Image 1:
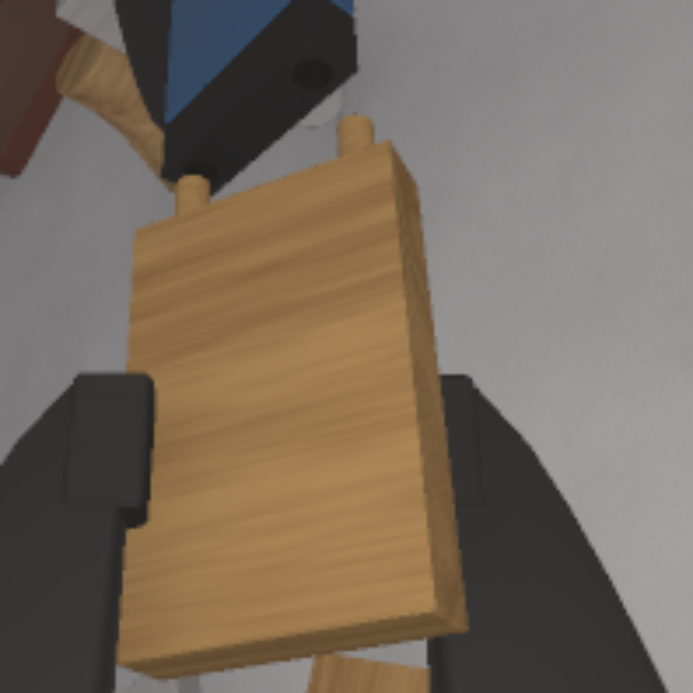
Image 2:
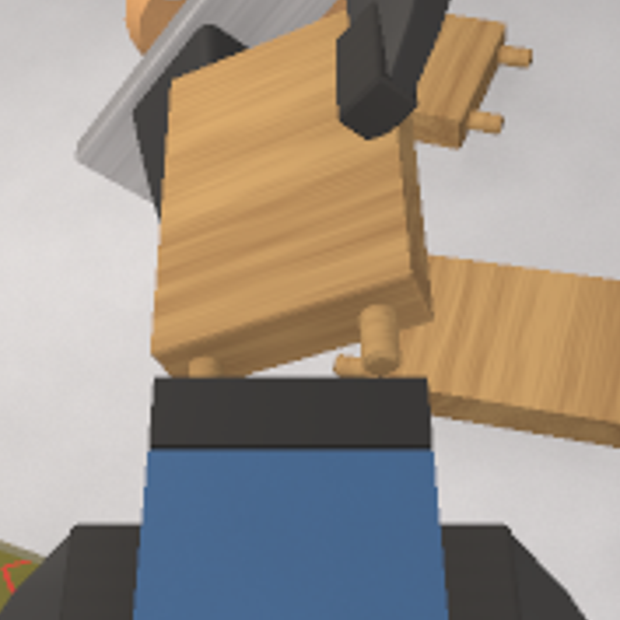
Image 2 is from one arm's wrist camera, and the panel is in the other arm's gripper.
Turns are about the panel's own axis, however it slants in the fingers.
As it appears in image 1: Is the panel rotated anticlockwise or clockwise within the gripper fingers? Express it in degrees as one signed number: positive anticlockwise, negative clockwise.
+28

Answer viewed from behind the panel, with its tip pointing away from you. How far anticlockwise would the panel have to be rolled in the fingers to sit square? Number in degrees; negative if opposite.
-28

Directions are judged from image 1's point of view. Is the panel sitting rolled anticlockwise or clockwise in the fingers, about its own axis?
anticlockwise
